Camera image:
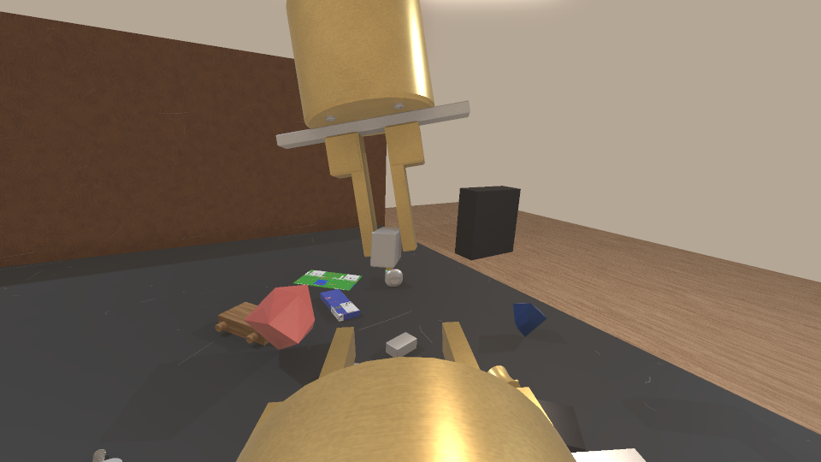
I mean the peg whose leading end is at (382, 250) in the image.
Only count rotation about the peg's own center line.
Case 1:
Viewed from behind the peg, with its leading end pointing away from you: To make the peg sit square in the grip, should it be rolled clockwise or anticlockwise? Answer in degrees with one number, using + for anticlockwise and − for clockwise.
-12
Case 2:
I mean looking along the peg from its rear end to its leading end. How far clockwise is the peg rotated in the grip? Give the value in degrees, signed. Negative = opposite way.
-12
